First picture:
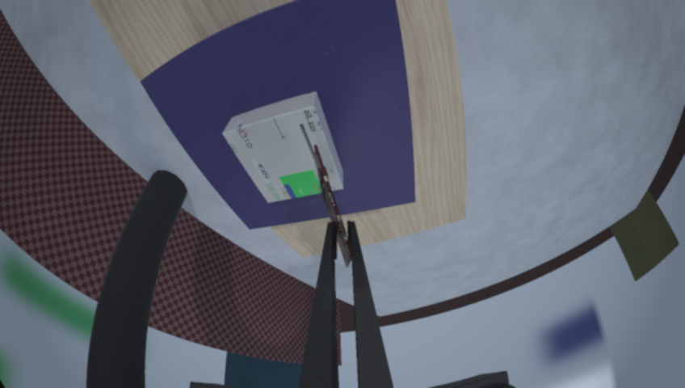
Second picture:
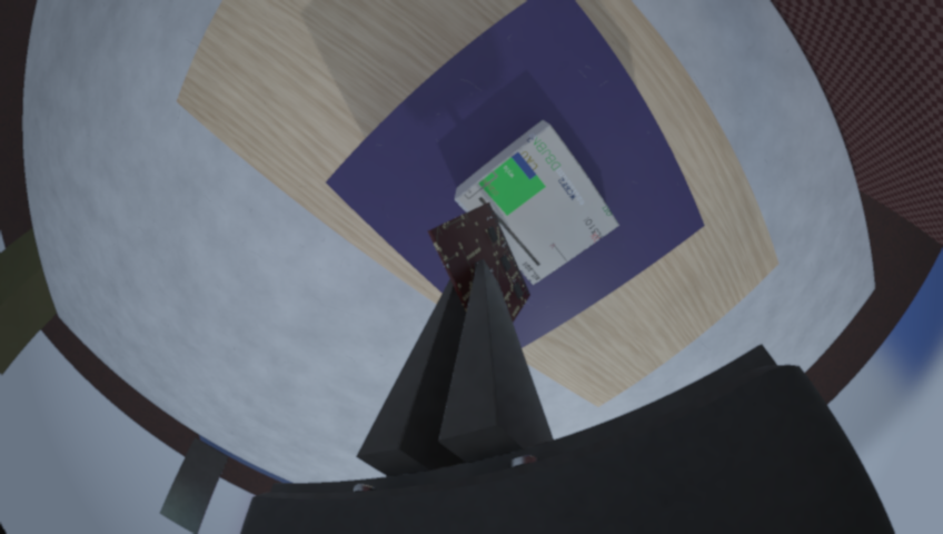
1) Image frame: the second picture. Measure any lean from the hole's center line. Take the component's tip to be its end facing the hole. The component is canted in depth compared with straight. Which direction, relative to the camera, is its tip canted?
Away from the camera
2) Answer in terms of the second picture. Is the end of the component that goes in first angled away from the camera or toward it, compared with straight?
away
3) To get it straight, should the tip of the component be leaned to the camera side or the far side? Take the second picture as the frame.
Lean it 14.7° to the camera side.
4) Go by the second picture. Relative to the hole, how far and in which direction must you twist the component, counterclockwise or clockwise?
Twist it 11.4° counterclockwise.
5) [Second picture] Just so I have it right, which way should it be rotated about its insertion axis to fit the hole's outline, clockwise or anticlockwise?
Anticlockwise
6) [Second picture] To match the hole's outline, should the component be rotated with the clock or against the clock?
against
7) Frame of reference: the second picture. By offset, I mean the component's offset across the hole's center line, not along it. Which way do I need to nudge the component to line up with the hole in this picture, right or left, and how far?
Right, 3 mm
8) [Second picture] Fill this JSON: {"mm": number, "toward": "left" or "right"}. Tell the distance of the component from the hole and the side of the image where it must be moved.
{"mm": 3, "toward": "right"}
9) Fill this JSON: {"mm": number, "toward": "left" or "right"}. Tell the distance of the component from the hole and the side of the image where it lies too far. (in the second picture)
{"mm": 3, "toward": "left"}
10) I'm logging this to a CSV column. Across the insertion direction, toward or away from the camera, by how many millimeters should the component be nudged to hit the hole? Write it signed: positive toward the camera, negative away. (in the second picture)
2
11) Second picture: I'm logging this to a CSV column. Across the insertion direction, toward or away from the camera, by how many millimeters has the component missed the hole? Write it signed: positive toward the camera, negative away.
-2
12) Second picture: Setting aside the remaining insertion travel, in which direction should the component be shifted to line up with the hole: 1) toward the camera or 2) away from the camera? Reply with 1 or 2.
1
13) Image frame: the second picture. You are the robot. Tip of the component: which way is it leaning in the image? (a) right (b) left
a
